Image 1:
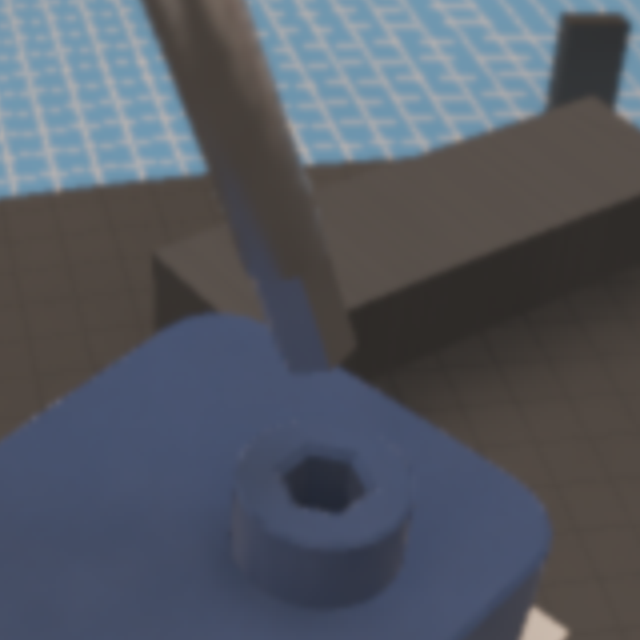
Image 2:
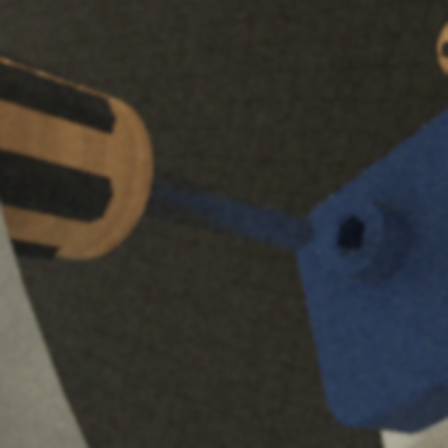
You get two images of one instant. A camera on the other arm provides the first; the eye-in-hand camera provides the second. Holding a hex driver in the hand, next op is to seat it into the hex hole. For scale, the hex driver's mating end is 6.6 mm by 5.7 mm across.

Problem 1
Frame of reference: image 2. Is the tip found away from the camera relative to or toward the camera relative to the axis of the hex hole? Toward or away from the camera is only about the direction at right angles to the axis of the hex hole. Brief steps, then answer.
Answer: Image 2: tip at (299, 232), hex hole at (347, 233)
Image 1: tip at (317, 351), hex hole at (325, 478)
Let g be the gap along the axis, d the offset away from image 2's camera, and s the offset downward in image 2
s ≈ 2.3 mm
In image 2 it looks 7.7 mm out along the axis: 0.71 g + 0.7 d - 0.01 s = 7.7
In image 1 it looks -1.6 mm across the axis (right is positive): 0.98 d - 0.21 s = -1.6
Solving: g = 12.0 mm, d = -1.1 mm
=> Toward

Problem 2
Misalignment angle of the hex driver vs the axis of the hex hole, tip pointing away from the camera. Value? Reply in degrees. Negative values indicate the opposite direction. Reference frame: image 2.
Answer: 17

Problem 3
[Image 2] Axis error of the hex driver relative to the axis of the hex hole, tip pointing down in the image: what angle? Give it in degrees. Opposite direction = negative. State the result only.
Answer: -2
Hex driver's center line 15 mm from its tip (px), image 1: (266, 200)
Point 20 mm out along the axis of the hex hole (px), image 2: (264, 205)
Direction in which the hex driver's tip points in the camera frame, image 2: [0.68, 0.19, 0.71]
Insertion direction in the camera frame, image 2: [0.84, 0.28, 0.47]
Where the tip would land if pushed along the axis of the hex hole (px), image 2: (348, 248)
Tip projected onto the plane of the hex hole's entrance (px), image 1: (307, 458)

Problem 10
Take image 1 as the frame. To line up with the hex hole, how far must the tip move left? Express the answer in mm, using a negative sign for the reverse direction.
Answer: -1.6

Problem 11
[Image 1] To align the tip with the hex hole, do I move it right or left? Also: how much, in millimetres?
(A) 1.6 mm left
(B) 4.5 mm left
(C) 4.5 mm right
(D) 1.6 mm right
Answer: D
